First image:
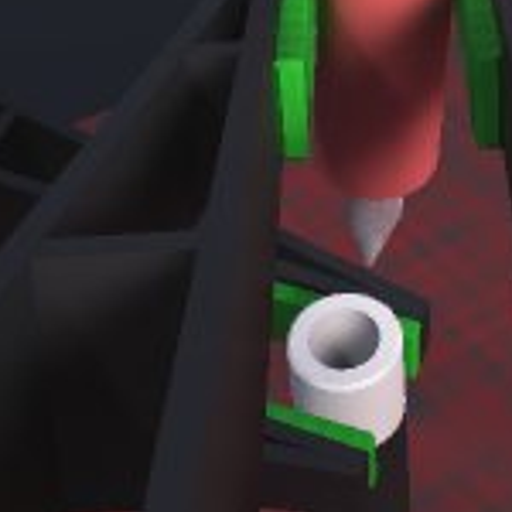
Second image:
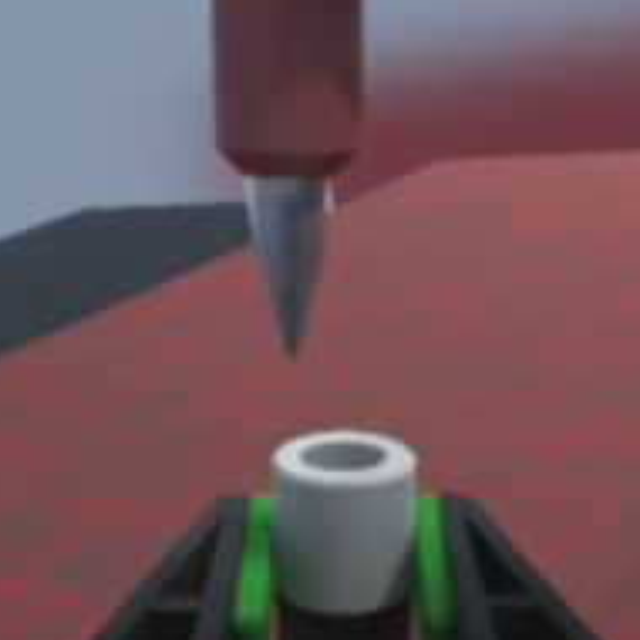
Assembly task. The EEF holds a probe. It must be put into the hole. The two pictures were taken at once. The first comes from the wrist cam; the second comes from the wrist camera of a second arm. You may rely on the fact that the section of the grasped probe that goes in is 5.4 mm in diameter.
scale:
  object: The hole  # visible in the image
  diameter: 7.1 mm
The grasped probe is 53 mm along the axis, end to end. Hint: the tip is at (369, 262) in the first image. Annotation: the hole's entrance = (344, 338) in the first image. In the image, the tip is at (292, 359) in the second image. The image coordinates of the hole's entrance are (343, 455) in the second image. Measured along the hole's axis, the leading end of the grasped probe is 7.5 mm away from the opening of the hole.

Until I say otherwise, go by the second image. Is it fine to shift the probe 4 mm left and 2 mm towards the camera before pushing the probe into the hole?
No. That move goes the wrong way. Tilt the probe's rear end 5 degrees towards the camera, pivoting on its tip. Move the probe 4 mm right and 2 mm towards the camera. Then guide it straight in.
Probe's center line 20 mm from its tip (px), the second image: (288, 94)
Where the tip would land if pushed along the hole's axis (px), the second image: (294, 449)
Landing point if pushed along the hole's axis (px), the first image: (372, 310)
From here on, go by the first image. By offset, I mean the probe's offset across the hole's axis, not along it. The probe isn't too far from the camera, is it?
Yes, it is.
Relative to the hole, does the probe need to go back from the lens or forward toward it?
Forward toward the lens, 3 mm.
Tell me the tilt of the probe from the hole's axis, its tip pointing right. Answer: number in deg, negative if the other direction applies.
-4
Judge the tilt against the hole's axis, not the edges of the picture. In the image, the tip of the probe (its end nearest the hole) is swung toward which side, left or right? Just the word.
left
